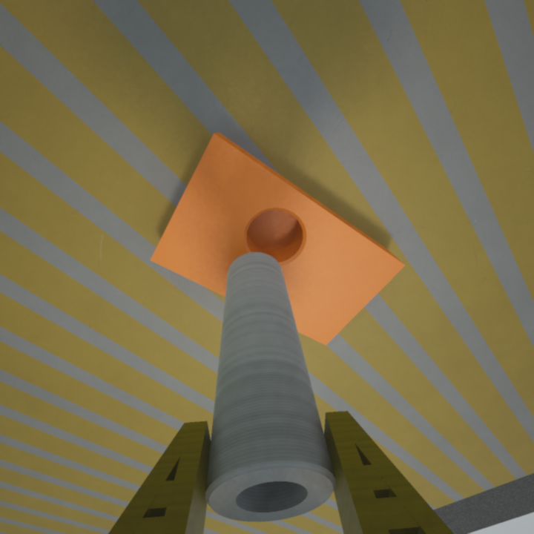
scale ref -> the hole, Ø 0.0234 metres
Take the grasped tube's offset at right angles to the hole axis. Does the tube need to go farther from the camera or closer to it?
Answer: Closer to the camera, by 13.0 mm.
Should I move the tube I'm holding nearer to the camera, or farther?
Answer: I should move it nearer.
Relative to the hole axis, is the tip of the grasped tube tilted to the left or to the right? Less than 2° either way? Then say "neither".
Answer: neither
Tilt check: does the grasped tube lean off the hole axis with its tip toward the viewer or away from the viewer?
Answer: toward
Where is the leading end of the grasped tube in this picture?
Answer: (255,276)
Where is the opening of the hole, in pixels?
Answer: (275,238)
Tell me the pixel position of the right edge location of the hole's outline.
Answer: (303,235)
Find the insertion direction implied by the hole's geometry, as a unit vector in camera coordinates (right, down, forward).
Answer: [-0.05, -0.47, 0.88]
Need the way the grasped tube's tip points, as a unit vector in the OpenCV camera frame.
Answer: [-0.08, -0.50, 0.86]
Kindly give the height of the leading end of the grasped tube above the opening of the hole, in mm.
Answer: 6.5 mm
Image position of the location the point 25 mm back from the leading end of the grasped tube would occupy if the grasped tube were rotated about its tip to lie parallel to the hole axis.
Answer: (256,315)
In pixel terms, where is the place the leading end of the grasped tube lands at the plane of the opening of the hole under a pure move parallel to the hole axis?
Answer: (255,269)
